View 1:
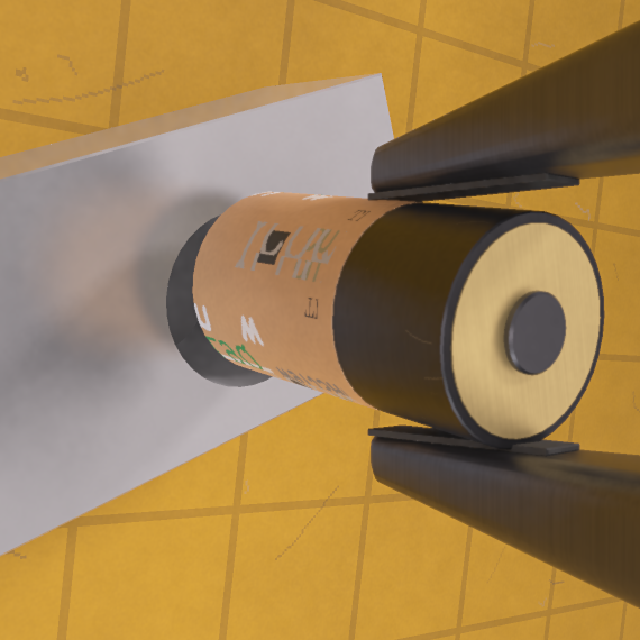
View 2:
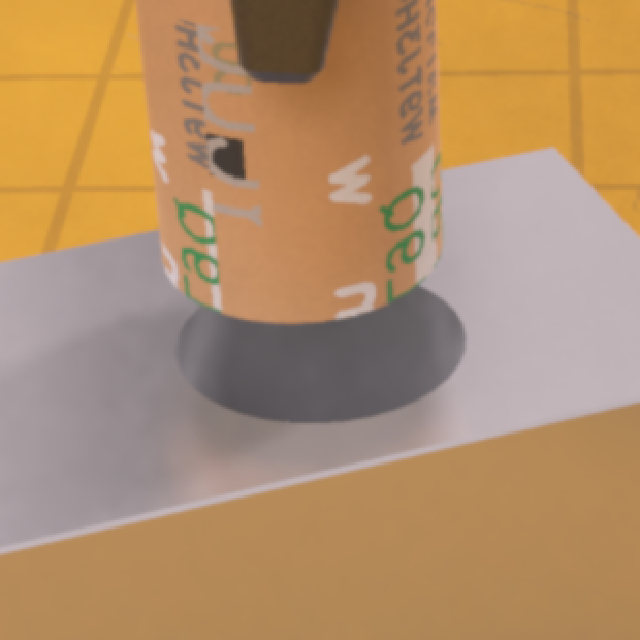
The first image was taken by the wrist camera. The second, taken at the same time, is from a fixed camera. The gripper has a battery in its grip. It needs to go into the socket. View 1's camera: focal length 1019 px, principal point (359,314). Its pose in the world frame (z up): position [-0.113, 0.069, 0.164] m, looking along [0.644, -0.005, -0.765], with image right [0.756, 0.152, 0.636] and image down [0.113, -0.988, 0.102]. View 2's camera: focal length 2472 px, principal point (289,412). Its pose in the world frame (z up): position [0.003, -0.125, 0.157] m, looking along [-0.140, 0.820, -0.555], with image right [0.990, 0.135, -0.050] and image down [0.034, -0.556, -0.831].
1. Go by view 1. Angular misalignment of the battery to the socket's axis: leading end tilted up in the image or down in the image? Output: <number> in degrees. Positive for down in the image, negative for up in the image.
-1.8
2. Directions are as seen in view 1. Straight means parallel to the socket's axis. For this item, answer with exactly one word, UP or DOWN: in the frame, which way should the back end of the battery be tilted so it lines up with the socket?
UP
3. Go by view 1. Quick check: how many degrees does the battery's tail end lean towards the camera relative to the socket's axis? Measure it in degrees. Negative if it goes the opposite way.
0.3
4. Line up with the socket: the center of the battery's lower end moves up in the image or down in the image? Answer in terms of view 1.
Down
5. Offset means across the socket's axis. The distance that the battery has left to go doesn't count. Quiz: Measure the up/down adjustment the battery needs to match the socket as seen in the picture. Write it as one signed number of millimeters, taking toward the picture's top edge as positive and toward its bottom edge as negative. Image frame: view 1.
-3.1 mm
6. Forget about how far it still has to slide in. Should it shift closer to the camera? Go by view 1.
No
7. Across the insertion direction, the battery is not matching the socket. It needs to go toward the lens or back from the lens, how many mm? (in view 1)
Back from the lens, 1.7 mm.
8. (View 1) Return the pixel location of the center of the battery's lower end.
(270,281)
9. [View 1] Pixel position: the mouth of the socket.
(245,298)
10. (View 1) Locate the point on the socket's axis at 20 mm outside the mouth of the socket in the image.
(325,312)
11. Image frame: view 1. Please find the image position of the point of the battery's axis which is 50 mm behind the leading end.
(530,332)
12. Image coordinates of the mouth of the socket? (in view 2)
(320,342)
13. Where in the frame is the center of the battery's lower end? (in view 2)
(302,249)
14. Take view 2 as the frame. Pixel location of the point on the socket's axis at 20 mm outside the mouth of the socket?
(310,151)
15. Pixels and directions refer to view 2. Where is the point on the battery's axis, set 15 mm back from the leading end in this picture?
(293,105)
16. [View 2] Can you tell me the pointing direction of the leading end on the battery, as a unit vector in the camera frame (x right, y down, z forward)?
[0.06, 0.81, 0.58]
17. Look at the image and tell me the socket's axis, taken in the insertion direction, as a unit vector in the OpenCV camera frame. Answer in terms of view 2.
[0.05, 0.83, 0.55]
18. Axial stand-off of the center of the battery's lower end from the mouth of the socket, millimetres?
8.2 mm
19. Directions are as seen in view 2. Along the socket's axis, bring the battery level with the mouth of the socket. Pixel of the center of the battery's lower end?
(306,324)
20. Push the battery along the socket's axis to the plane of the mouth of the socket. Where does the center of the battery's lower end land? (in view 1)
(239,277)
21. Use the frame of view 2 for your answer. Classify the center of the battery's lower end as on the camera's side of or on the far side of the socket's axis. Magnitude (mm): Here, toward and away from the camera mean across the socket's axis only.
Far side, 3.3 mm
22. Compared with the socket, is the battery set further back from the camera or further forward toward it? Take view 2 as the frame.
Further back
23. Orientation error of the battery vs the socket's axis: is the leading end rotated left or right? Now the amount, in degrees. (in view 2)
Right, 0.5°
